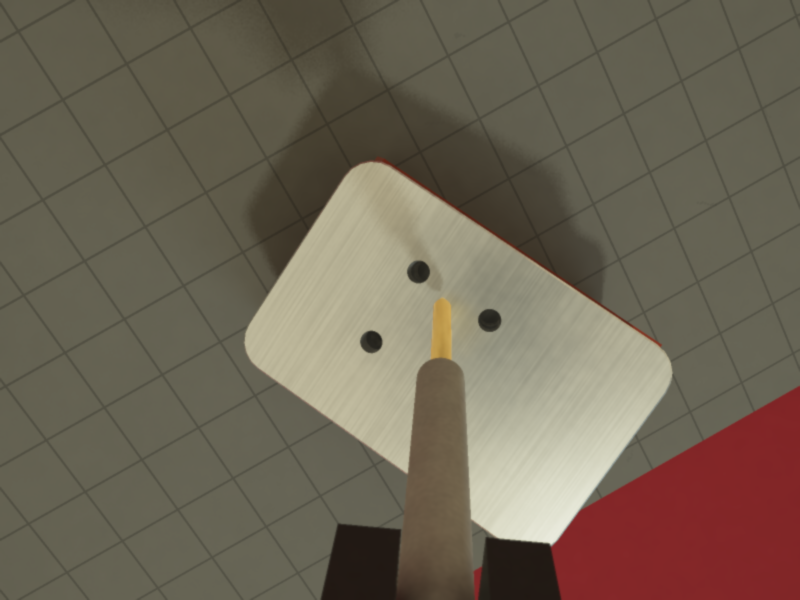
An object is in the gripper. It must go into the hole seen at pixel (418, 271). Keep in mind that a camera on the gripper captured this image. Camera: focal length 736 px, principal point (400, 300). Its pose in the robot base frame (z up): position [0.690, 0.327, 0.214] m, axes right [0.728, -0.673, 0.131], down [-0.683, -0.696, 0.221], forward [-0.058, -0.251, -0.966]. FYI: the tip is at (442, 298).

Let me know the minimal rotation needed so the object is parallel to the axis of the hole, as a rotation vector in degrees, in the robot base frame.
[-15, 8, -4]
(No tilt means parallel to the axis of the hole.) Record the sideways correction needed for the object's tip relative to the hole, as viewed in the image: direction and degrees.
Right, 4°
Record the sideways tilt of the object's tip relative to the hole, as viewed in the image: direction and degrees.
Left, 4°
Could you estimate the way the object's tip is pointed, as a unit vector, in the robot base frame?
[0.22, -0.04, -0.97]
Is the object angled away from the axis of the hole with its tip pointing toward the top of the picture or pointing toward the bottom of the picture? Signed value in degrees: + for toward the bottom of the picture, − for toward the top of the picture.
-17
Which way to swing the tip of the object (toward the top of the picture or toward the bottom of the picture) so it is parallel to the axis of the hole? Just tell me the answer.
down
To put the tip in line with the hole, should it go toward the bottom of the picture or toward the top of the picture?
up
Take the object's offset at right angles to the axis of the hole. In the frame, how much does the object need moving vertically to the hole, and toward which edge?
6 mm, toward the top edge
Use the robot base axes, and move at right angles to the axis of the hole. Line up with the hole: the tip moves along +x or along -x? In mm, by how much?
0 mm
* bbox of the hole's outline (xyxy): [407, 260, 429, 283]
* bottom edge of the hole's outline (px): (418, 283)
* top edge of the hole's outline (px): (418, 260)
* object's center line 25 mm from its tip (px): (441, 344)
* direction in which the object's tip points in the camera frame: [0.06, -0.34, 0.94]
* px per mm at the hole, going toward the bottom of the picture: 4.6
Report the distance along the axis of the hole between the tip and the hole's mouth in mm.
Can't tell exactly when looking along the axis: about 0 to 8 mm. A side view would help.
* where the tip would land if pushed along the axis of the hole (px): (443, 297)
